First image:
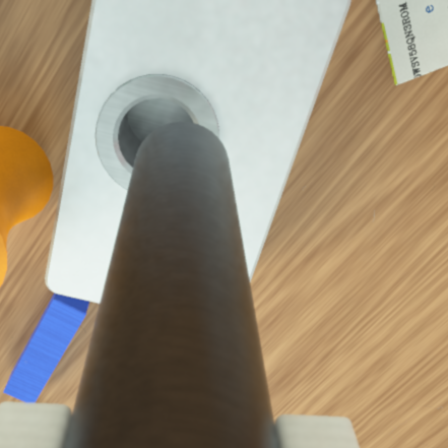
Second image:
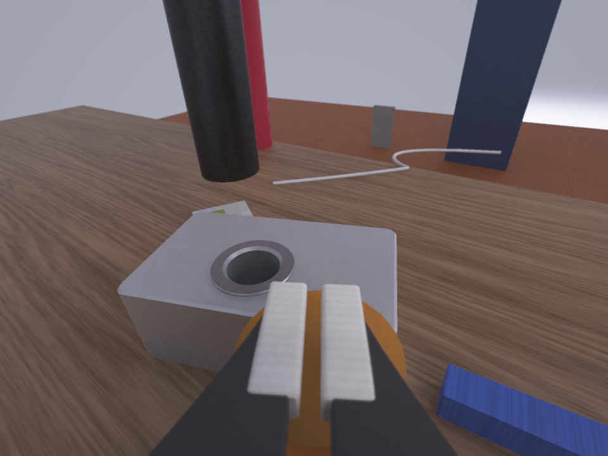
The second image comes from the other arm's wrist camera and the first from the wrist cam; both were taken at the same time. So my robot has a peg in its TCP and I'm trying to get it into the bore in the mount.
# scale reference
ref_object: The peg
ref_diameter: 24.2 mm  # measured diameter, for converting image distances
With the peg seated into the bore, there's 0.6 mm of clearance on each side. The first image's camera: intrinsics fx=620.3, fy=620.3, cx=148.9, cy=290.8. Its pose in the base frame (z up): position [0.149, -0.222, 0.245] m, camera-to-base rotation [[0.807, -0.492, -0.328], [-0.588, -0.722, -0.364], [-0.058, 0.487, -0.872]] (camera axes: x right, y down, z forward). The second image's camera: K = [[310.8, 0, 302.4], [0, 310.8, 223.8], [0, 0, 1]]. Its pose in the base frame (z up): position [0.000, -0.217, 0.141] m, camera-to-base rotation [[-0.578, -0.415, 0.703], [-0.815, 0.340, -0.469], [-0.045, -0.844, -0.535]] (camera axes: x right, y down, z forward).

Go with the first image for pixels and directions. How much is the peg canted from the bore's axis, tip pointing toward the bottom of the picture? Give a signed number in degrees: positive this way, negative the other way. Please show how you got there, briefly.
Tip at [181, 169]
50 mm back along its center line: [178, 257]
If it were straight, that would be at [178, 254]
The difference has a component of 2.9 px toward the bottom of the picture
At about 4.89 px/mm, that's 2.9 / 4.89 = 0.6 mm
Its rear end leans asin(0.6 / 50) = 1° that way, so its tip points toward the top of the picture
Final answer: -1

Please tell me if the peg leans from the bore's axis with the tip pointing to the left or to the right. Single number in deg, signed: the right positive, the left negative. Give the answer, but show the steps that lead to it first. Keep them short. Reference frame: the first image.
Tip at [181, 169]
50 mm back along its center line: [178, 257]
If it were straight, that would be at [178, 254]
The difference has a component of 0.1 px to the right
At about 5.43 px/mm, that's 0.1 / 5.43 = 0.0 mm
Its rear end leans asin(0.0 / 50) = 0° that way
Final answer: 0

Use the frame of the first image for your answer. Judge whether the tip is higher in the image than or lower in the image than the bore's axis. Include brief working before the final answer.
Tip at [181, 169], bore at [156, 139]
Gap along the axis ≈ 44.1 mm
Pushed straight in, it lands at [183, 125]
Its miss has a component of 15.0 px toward the top of the picture
Scale that way ≈ 3.13 px/mm
Offset = 15.0 / 3.13 = 4.8 mm
Final answer: higher
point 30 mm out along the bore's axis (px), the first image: [151, 169]
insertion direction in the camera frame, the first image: [0.06, -0.49, 0.87]
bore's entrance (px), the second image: [252, 264]
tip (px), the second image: [230, 170]
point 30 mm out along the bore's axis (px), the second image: [243, 209]
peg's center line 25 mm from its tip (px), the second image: [220, 108]
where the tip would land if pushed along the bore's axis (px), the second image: [245, 253]

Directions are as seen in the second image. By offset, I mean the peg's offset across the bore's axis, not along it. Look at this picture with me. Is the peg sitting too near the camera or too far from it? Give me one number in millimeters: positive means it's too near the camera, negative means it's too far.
-9.3 mm

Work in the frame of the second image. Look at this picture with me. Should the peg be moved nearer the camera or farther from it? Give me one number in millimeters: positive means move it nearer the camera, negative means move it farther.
+9.3 mm
